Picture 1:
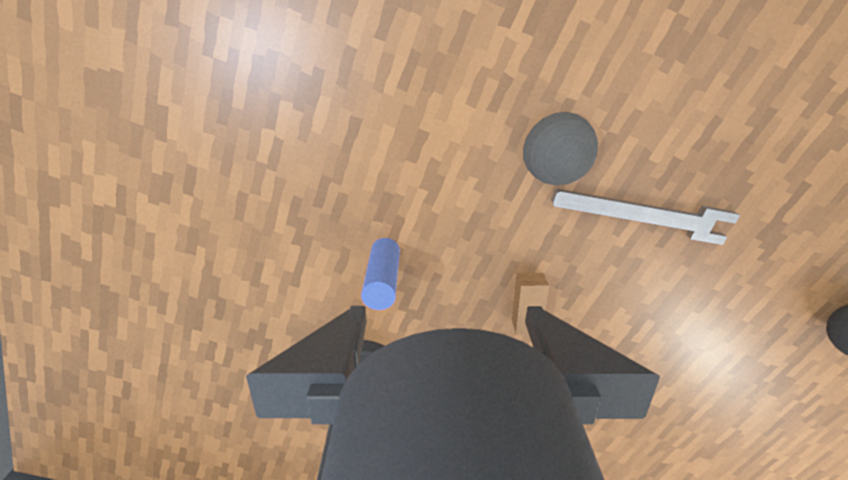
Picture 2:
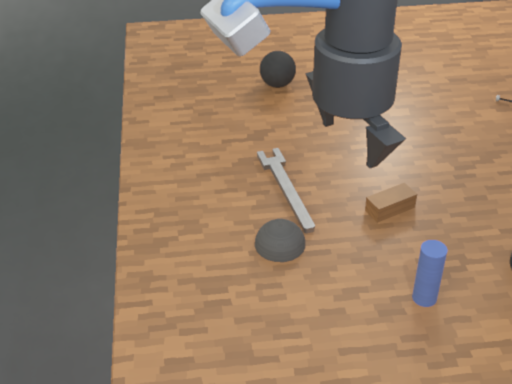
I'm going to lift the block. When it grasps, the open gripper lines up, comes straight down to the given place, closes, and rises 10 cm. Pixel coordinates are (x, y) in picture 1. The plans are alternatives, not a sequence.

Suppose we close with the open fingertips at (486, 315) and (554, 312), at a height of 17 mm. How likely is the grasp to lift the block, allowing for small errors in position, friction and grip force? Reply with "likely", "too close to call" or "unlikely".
likely

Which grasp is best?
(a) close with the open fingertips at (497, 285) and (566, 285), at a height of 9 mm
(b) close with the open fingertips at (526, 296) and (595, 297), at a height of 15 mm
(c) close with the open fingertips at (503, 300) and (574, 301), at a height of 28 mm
(a)

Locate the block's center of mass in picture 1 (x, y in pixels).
(529, 304)

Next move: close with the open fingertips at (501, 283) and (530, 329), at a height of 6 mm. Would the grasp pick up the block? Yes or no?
No

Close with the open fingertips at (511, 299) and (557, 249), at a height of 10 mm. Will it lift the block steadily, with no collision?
No.

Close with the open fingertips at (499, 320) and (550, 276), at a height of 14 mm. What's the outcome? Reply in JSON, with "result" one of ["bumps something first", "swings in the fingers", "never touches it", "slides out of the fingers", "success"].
{"result": "success"}
